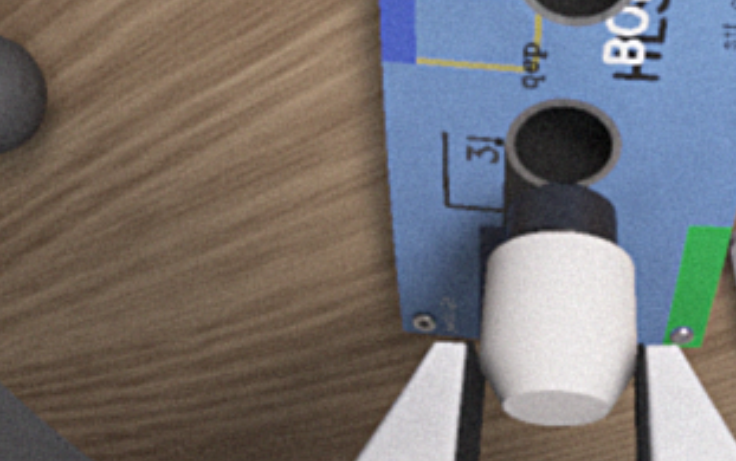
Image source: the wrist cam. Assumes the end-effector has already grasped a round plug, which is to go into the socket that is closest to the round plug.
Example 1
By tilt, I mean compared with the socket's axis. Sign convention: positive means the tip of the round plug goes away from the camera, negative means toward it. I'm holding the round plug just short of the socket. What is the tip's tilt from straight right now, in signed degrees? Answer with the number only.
-13
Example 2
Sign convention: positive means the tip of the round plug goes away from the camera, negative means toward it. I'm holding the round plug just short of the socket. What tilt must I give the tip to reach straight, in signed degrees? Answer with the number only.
13
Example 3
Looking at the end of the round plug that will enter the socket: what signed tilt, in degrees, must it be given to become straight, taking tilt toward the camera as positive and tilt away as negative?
-13°
